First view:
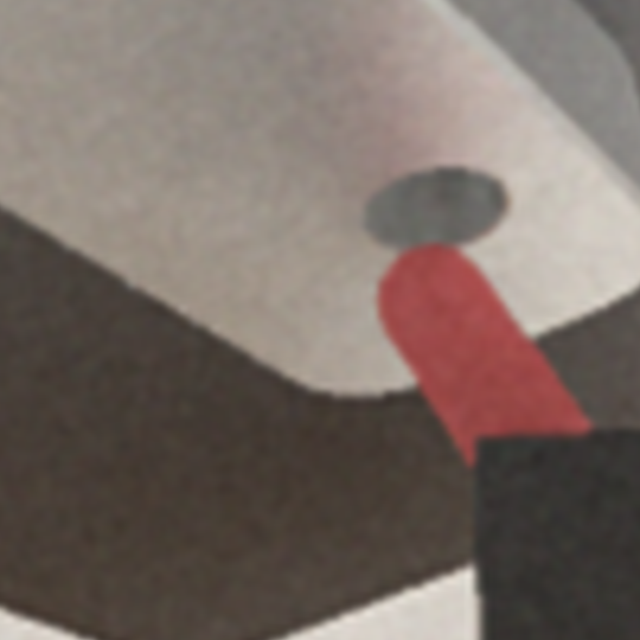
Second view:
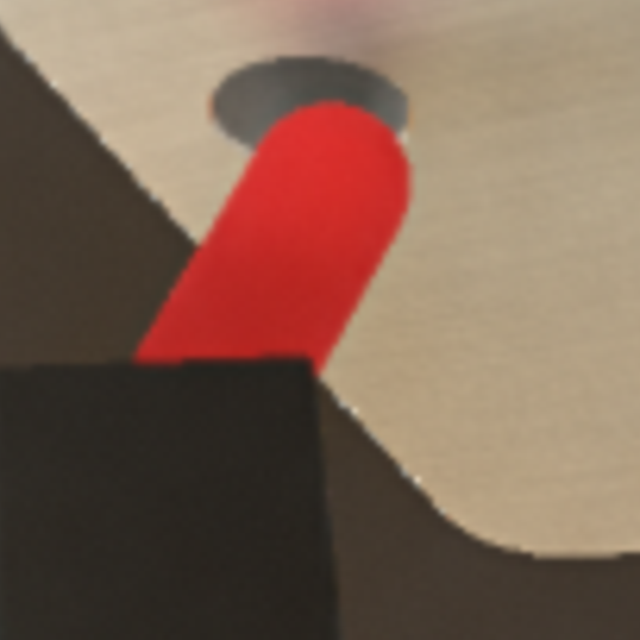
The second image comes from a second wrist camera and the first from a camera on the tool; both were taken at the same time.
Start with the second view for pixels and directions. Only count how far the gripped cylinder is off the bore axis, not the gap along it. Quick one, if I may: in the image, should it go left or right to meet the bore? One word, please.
left
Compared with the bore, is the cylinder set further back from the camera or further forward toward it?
Further forward
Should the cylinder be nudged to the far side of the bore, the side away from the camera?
Yes
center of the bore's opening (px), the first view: (436, 212)
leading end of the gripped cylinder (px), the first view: (405, 260)
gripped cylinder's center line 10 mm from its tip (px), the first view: (500, 400)
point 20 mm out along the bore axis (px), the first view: (497, 545)
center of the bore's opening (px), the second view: (309, 115)
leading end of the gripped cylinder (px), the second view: (363, 126)
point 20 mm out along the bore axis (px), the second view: (274, 573)
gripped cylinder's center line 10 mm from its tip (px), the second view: (251, 323)
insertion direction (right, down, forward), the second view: [0.11, -0.88, 0.46]
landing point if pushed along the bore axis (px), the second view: (365, 93)
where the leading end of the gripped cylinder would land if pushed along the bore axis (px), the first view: (401, 236)
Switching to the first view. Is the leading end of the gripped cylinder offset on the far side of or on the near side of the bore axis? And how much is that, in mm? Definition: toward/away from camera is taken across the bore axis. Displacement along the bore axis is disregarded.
1.8 mm to the far side
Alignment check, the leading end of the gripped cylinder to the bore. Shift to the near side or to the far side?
near side
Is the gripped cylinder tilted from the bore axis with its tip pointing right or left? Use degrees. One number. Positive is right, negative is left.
-21.5
